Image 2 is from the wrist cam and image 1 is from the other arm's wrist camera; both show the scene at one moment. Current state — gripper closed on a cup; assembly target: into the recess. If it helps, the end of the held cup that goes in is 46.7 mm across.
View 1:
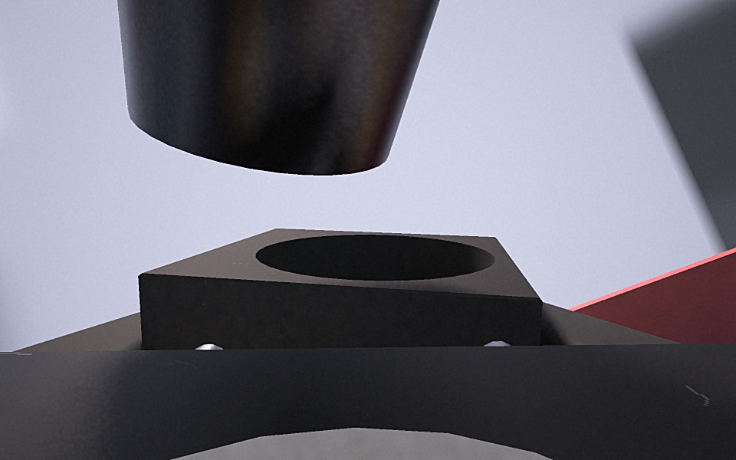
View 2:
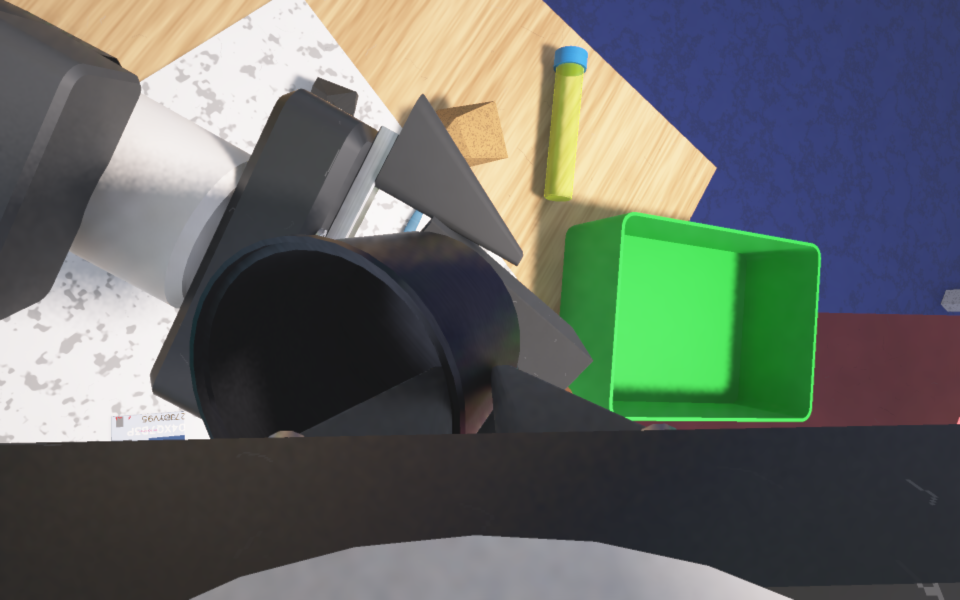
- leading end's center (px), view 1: [269, 124]
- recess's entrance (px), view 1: [374, 251]
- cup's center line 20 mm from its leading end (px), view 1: [283, 9]
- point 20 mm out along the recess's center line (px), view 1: [376, 160]
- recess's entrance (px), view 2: [430, 383]
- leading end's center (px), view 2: [425, 330]
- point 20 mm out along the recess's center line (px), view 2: [424, 412]
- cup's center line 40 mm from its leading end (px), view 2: [317, 394]
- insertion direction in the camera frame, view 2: [-0.02, -0.23, 0.97]
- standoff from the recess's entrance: 26.1 mm
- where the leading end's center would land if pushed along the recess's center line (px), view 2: [432, 304]
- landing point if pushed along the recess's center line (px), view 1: [271, 260]
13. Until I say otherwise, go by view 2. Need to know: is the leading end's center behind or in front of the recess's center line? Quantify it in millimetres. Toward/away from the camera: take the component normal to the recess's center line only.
in front, 23.1 mm
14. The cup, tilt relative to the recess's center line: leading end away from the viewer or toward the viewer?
toward
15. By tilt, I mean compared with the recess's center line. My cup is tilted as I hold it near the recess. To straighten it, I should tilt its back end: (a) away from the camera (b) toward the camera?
b
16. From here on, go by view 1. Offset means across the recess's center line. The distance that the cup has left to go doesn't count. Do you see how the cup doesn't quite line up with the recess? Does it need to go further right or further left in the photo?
It needs to go further right.
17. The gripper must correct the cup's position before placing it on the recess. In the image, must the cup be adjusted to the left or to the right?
To the right
